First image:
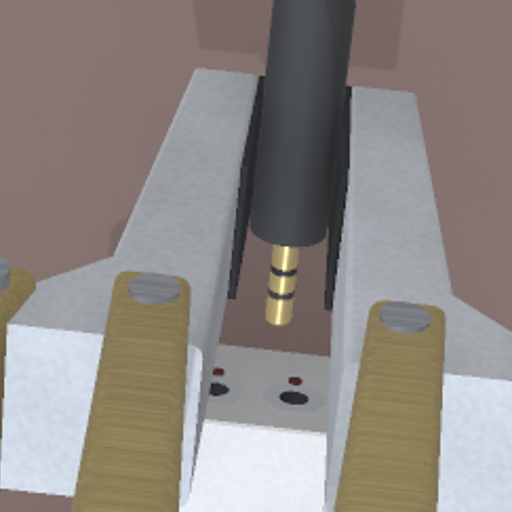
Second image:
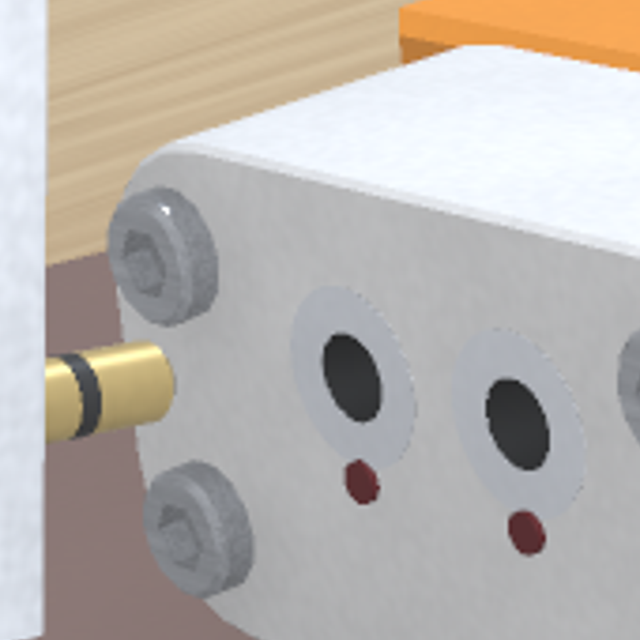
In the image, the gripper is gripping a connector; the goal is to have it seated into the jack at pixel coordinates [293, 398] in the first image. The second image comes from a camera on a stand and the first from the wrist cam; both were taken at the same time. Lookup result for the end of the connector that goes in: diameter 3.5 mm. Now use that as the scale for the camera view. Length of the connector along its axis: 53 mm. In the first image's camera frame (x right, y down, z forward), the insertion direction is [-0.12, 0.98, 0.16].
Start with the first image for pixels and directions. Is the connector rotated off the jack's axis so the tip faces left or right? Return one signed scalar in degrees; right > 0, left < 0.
0
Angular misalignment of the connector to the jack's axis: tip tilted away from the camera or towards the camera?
Away
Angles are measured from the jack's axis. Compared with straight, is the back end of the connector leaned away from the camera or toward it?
Toward the camera
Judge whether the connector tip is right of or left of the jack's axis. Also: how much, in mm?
3.4 mm left
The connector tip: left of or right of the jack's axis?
Left
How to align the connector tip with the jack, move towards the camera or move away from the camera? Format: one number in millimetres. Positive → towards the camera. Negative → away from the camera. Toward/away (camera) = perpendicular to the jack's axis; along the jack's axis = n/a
-4.6
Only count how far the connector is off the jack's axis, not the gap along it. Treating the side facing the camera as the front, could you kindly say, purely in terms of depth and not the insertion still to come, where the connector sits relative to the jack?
In front of it
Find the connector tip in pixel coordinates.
[277, 321]
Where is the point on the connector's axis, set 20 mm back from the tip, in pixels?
[293, 186]
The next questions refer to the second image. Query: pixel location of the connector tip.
[157, 379]
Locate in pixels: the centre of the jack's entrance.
[352, 377]
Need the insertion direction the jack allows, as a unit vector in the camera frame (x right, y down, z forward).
[0.73, -0.25, 0.63]
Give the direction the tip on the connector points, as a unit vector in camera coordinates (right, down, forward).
[0.74, -0.12, 0.66]
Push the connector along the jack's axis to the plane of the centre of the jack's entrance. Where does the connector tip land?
[391, 293]
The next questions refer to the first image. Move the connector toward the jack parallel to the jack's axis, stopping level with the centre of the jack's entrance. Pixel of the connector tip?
[267, 410]
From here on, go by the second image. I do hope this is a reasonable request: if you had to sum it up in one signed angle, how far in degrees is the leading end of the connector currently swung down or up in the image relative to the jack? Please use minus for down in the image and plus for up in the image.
-7°
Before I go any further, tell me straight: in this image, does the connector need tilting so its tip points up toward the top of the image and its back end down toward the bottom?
Yes
